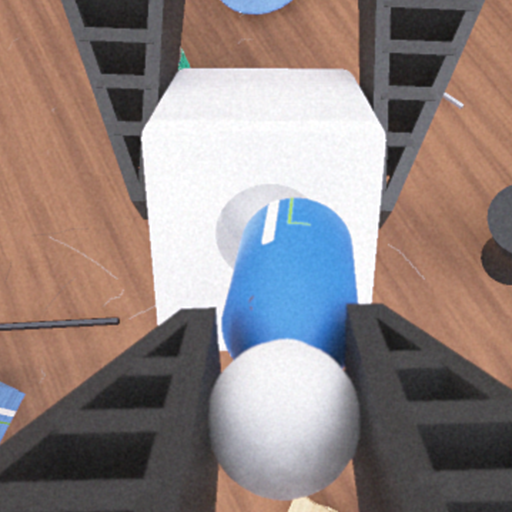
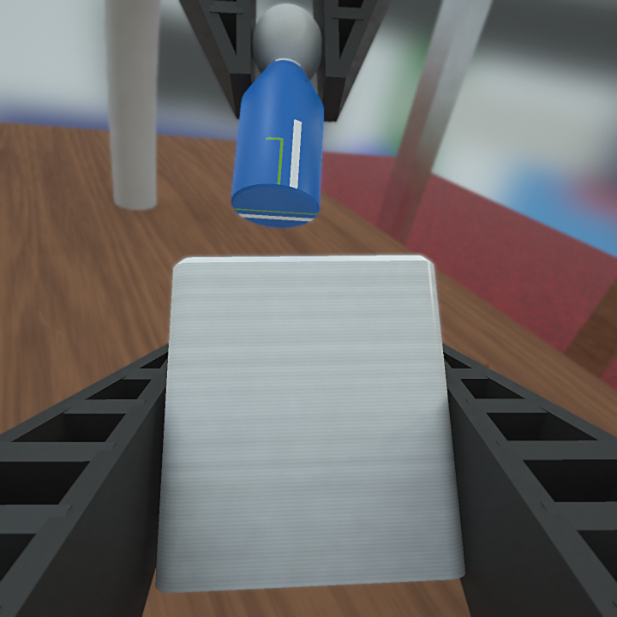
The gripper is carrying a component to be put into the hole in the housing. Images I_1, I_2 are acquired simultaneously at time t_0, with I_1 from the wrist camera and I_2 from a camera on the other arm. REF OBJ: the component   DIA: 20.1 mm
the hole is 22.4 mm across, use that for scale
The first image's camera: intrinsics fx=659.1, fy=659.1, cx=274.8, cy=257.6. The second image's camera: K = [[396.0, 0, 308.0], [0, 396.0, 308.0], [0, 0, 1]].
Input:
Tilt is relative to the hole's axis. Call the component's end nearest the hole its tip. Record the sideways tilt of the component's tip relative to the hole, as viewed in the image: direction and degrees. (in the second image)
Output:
Left, 4°

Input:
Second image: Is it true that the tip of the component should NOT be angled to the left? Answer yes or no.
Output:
yes

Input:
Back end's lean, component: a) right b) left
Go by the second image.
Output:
a

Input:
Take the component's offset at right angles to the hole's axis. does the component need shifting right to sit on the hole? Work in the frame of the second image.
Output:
yes

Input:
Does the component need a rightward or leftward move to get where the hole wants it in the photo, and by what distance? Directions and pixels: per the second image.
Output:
Rightward, 4.7 mm

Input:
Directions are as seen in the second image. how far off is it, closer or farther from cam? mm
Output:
closer, 5.5 mm

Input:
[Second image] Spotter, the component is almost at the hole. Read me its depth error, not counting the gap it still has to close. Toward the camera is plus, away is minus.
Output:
+5.5 mm
